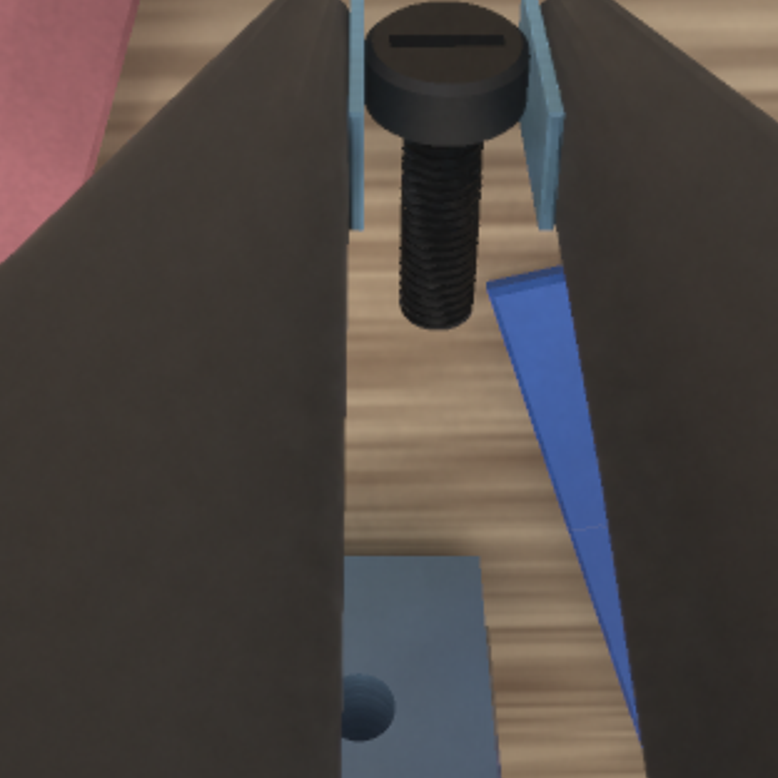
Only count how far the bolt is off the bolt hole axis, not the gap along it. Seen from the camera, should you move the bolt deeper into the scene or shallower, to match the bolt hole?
Shallower
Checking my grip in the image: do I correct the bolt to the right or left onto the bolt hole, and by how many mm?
Left, 6.1 mm
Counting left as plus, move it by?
6.1 mm
